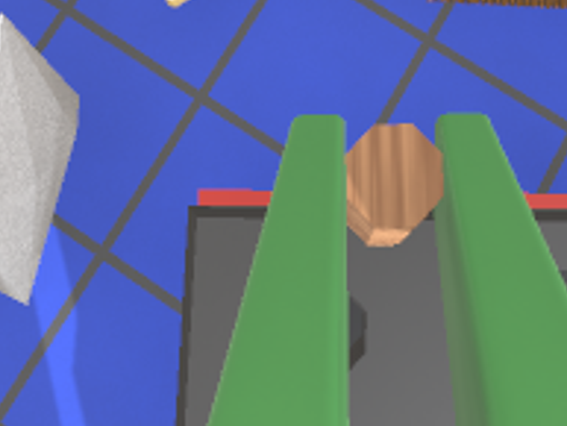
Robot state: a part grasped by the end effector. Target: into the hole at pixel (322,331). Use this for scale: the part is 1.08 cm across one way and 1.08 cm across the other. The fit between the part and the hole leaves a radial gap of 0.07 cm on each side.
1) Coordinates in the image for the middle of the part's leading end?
[381, 204]

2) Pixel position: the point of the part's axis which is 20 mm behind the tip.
[386, 194]

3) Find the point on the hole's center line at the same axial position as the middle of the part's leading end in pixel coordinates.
[321, 336]

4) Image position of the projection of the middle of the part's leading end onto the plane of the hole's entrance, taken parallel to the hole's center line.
[380, 204]

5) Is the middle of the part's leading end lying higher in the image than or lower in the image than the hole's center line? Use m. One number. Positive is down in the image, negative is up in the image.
-0.0173

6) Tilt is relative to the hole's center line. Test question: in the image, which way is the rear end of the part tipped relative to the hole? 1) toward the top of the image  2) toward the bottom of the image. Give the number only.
1

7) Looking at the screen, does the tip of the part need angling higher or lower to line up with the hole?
Higher

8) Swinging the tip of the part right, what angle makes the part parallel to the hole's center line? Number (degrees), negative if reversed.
1
